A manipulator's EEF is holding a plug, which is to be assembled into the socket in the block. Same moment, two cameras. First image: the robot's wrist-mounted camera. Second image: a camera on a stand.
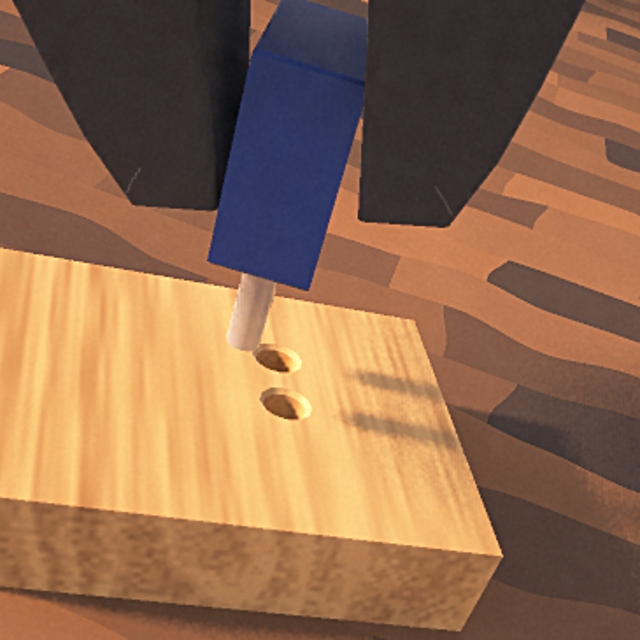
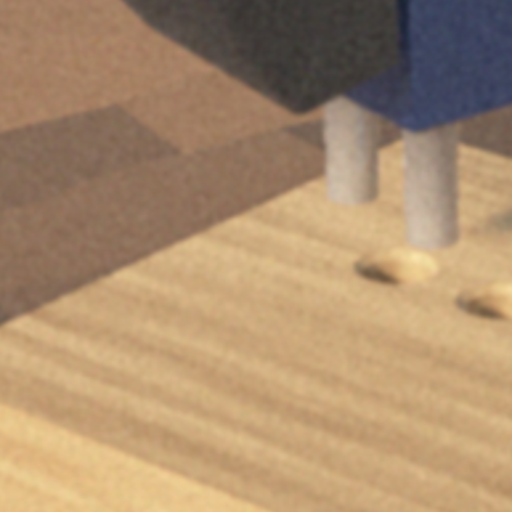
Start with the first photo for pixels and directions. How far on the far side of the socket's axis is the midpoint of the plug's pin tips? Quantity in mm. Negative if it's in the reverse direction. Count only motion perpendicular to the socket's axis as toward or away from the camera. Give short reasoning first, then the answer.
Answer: The first photo: lower end at (249, 321), socket at (281, 379)
The second photo: lower end at (392, 216), socket at (446, 284)
Let g be the gap along the axis, d the offset away from the first photo's camera, and s the offset to the right in the first photo
s ≈ -4.7 mm
In the first photo it looks 4.5 mm out along the axis: 0.84 g + 0.54 d + 0.01 s = 4.5
In the second photo it looks -3.1 mm across the axis (right is positive): -0.59 d + 0.8 s = -3.1
Solving: g = 6.1 mm, d = -1.1 mm
=> -1.1
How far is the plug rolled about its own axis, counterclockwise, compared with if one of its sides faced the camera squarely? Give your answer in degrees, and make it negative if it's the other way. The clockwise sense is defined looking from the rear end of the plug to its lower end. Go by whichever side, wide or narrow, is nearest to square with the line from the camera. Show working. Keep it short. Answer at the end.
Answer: Across its lower end, its midline runs from (235, 316) to (264, 325)
Square to the camera, that would run from (235, 317) to (264, 325)
So it's rolled about 2° clockwise
=> -2
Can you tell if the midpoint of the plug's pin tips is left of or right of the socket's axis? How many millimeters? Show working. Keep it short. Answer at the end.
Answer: Lower end at (249, 321), socket at (281, 379)
Gap along the axis ≈ 6.0 mm
Pushed straight in, it lands at (235, 371)
Its miss has a component of 46.0 px left
Scale that way ≈ 9.88 px/mm
Offset = 46.0 / 9.88 = 4.7 mm
=> 4.7 mm left
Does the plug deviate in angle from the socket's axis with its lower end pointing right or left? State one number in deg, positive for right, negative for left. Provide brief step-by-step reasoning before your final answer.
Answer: Lower end at (249, 321)
20 mm back along its center line: (302, 118)
If it were straight, that would be at (306, 119)
The difference has a component of 4.0 px left
At about 11.89 px/mm, that's 4.0 / 11.89 = 0.3 mm
Its rear end leans asin(0.3 / 20) = 1° that way, so its lower end points right
=> 1
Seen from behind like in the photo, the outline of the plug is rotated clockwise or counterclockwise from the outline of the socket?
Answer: clockwise
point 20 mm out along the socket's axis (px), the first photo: (338, 197)
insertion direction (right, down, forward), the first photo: [-0.25, 0.72, 0.65]
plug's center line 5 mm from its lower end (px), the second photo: (390, 138)
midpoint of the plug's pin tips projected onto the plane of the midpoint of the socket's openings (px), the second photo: (394, 308)
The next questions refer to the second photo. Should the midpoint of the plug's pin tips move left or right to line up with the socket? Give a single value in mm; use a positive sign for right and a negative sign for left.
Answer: 3.2
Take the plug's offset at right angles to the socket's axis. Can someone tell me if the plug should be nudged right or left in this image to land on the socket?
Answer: It should be nudged right.
